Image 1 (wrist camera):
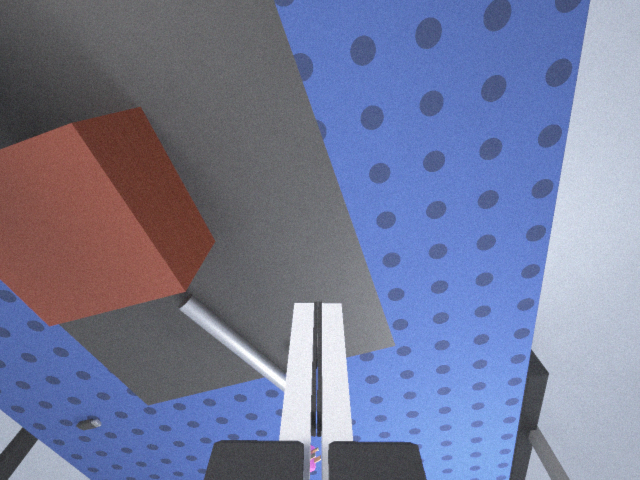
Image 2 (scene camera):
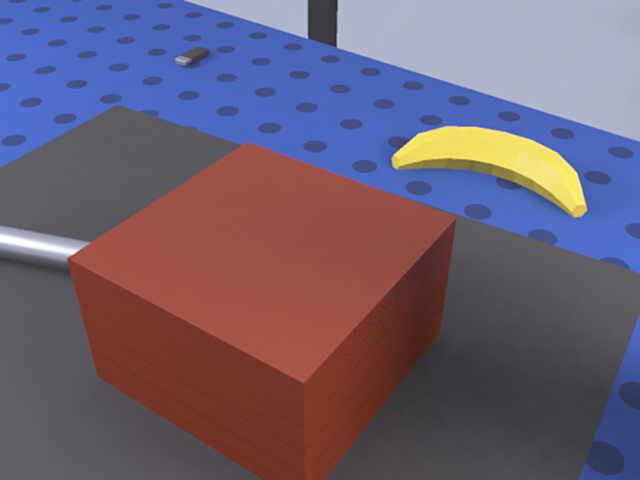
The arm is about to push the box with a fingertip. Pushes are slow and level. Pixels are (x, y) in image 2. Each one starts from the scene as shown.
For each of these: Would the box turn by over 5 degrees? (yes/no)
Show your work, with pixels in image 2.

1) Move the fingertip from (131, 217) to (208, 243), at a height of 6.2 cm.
Center of mass: (272, 299)
Looking along the push, its line passes 0.3 cm left of the center of mass.
That leaves almost no lever to turn it.
Answer: no

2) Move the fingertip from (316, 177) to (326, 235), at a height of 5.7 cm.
Center of mass: (272, 299)
Looking along the push, its line passes 3.2 cm left of the center of mass.
Pushing on the left turns it clockwise.
Answer: yes
